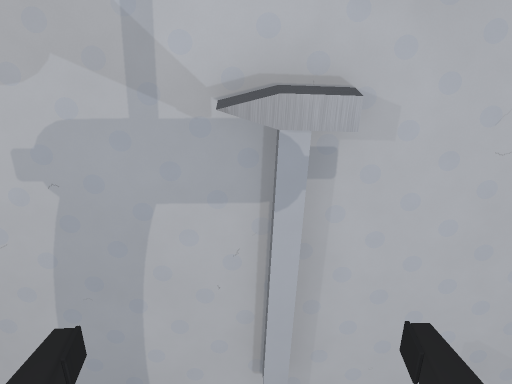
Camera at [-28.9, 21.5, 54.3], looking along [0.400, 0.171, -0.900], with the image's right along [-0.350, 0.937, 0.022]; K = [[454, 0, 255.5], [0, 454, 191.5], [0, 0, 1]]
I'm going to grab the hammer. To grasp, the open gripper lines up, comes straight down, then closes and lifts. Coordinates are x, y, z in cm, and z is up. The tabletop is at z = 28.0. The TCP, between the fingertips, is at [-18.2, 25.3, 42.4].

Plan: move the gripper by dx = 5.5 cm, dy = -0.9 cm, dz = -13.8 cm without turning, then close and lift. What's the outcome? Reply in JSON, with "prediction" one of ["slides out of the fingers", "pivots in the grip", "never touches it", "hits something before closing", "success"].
{"prediction": "hits something before closing"}

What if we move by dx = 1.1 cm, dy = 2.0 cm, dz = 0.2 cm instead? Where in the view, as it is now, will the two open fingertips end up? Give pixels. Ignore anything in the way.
[132, 380] and [438, 375]

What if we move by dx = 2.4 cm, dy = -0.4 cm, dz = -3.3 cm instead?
[89, 321] and [344, 317]

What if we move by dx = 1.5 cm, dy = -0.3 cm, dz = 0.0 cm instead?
[66, 369] and [373, 363]

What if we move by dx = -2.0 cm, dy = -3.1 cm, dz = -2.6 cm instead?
[33, 227] and [332, 224]

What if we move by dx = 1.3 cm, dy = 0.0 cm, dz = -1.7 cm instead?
[91, 331] and [371, 327]

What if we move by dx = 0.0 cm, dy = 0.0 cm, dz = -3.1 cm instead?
[108, 283] and [377, 280]

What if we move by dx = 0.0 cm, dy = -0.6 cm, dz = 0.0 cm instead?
[66, 335] and [386, 331]
